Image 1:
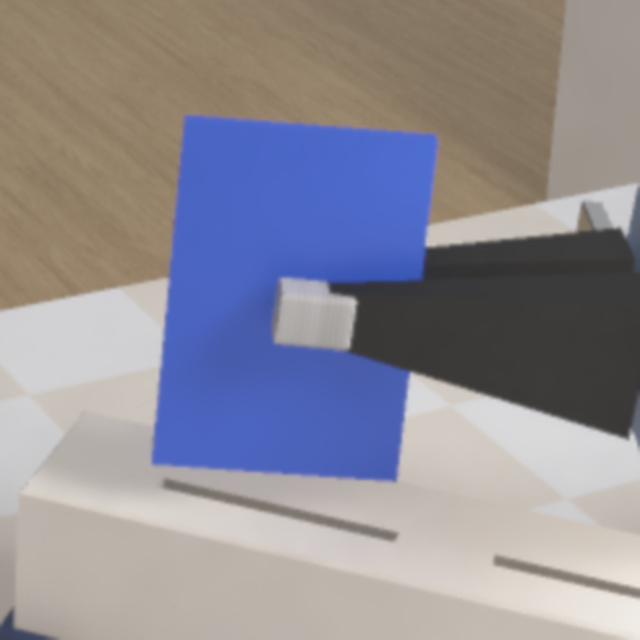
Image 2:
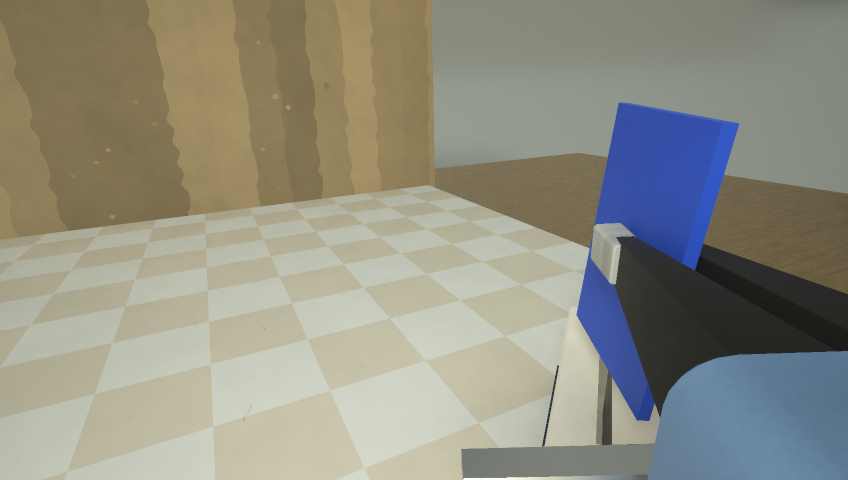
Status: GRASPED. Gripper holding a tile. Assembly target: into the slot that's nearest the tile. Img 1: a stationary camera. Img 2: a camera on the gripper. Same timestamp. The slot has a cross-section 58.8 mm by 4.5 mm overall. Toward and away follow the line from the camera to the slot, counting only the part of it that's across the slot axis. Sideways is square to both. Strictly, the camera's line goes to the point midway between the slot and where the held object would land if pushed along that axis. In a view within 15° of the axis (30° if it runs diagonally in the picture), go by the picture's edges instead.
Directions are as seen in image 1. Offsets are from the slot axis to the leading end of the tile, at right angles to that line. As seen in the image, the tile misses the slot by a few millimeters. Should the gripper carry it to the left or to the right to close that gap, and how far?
To the right, 1.2 mm
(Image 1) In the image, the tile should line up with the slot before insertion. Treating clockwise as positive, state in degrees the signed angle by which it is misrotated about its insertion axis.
-21°
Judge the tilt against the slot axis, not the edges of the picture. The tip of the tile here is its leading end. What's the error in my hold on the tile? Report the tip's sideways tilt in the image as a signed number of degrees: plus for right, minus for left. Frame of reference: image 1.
-2°
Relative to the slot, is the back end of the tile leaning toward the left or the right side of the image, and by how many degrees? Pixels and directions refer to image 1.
Toward the right side, 2 degrees
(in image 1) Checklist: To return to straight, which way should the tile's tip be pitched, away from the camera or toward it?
The tip should be pitched 4° away from the camera.
